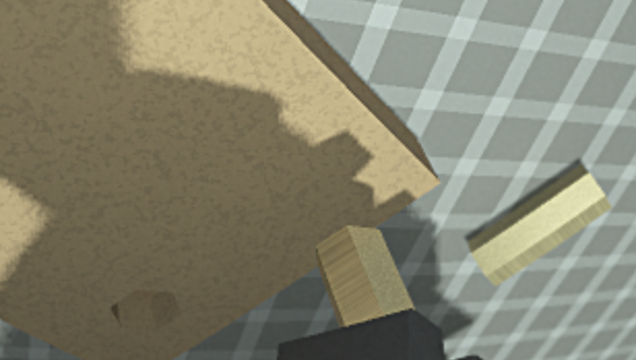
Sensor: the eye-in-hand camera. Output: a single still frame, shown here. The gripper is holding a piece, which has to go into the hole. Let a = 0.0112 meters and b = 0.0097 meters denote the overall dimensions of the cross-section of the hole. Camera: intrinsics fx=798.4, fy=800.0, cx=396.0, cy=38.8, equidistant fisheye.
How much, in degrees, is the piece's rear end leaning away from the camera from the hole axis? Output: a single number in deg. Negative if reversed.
0.0
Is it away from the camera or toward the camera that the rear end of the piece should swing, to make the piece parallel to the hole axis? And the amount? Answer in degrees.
0.0°
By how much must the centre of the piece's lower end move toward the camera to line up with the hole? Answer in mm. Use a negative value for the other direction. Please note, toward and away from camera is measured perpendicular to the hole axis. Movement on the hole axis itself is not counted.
-15.3
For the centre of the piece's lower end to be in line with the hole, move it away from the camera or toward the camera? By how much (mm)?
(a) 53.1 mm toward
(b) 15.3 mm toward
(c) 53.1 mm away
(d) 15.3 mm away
d
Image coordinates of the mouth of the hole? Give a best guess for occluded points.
(146, 311)
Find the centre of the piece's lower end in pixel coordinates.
(348, 249)
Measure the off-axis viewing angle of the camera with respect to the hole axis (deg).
53.6°
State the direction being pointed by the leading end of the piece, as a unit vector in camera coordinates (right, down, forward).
[-0.33, -0.56, 0.76]
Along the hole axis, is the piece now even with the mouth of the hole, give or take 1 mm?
no
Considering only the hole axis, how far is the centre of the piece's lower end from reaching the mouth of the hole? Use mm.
9.4 mm
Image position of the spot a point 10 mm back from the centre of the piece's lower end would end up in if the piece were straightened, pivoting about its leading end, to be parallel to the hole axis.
(372, 309)
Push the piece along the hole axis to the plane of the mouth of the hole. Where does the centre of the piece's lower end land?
(328, 198)
